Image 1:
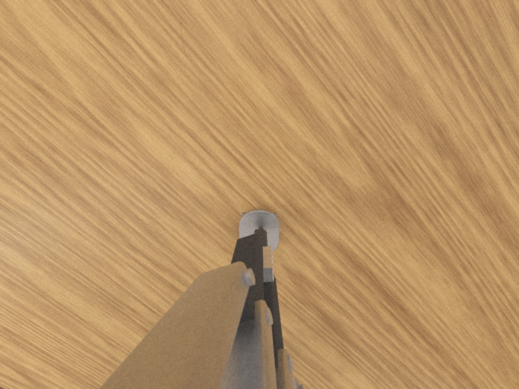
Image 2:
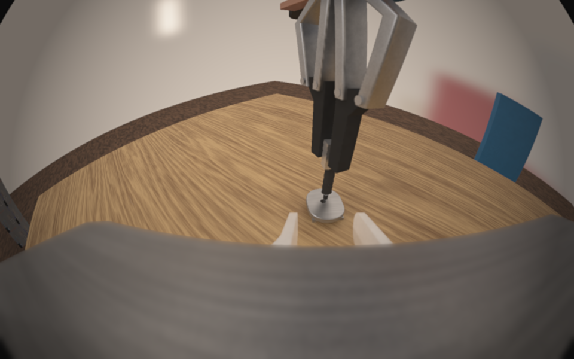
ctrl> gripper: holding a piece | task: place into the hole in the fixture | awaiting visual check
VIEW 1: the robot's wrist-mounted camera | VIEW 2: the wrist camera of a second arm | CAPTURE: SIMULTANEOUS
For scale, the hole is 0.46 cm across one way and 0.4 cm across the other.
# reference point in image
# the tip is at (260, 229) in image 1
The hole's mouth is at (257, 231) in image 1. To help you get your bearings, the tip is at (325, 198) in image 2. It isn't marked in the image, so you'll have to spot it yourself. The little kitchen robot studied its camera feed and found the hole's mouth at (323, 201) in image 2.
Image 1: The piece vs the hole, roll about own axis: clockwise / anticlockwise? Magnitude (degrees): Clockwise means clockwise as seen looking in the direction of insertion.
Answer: Hard to tell from this view: probably between 34 degrees clockwise and 10 degrees anticlockwise. A closer look or another angle would help.
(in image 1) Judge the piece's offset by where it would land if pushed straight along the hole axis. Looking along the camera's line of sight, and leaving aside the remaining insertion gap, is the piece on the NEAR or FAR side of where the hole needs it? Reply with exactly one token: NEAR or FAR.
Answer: NEAR
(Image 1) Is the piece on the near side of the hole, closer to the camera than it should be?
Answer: Yes
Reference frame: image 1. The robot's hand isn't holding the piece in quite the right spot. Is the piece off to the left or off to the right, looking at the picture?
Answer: It's off to the right.
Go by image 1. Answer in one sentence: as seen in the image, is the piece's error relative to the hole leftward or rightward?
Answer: Its error is rightward.
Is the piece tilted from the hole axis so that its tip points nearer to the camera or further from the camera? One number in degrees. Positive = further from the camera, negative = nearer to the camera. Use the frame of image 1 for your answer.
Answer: 0
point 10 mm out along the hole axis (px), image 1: (257, 239)
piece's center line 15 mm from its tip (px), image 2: (328, 182)
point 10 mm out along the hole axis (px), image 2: (324, 190)
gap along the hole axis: 0.6 mm
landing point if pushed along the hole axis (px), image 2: (325, 198)
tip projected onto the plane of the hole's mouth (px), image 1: (260, 228)
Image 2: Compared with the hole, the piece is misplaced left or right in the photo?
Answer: Right
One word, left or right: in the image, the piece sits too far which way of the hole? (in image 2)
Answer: right
